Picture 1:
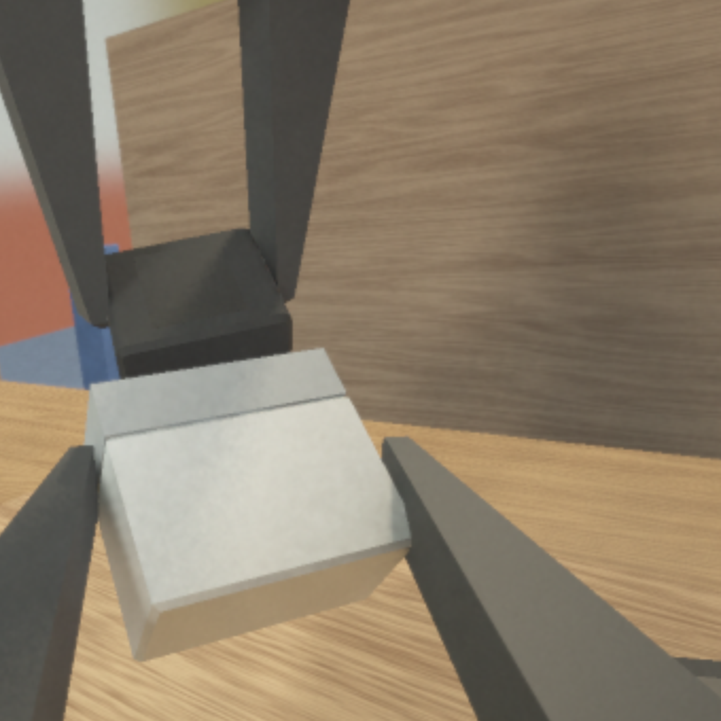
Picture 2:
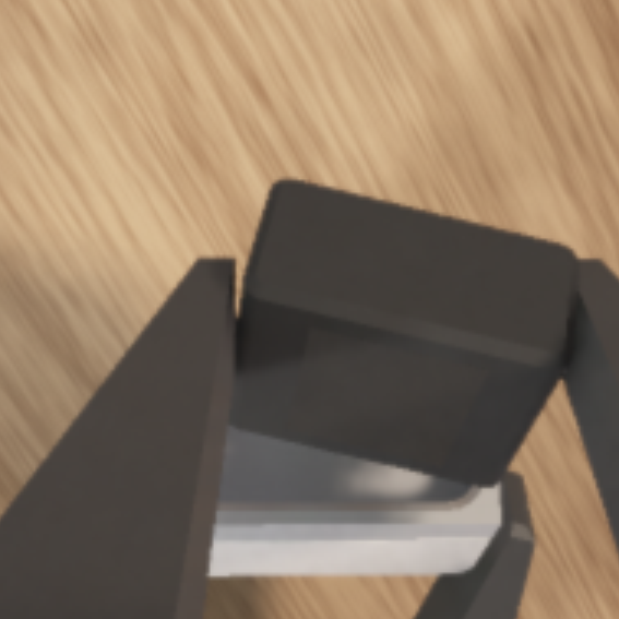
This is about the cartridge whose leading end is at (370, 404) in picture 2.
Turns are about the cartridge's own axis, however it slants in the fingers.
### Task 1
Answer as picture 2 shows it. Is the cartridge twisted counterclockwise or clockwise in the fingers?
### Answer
Clockwise
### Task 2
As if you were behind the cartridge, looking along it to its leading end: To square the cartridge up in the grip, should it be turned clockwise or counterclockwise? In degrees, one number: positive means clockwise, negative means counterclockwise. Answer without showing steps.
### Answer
-11
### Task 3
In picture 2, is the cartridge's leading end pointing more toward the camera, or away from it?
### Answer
Away
